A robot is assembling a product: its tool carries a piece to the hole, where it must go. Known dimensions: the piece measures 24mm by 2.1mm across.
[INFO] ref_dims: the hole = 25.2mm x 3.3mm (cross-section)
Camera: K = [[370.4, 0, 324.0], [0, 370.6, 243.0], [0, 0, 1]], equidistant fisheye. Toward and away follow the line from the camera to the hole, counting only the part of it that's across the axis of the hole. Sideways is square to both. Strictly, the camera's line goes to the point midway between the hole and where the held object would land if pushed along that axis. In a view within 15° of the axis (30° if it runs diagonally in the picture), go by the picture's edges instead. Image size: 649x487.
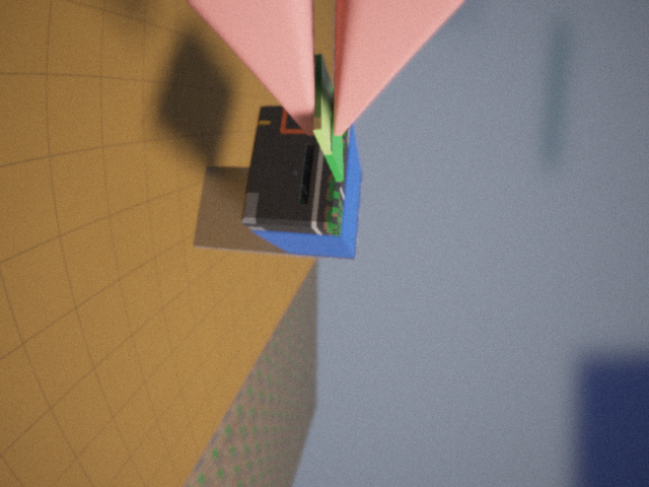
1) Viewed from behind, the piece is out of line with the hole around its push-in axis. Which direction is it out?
Counterclockwise
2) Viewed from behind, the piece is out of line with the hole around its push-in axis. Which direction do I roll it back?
Clockwise
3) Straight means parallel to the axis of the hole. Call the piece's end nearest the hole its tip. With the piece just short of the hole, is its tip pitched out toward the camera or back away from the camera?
Out toward the camera
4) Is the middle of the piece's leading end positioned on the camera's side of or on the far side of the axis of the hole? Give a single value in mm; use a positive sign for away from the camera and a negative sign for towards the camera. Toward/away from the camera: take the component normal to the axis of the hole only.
-7.7
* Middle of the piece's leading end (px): [339, 147]
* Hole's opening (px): [306, 173]
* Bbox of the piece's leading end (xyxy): [335, 115, 343, 181]
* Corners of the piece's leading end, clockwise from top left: [335, 116], [341, 115], [343, 181], [336, 181]
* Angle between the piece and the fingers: 14°
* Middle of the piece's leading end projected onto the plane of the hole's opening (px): [347, 175]
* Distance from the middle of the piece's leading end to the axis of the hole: 16.2 mm
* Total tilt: 4°
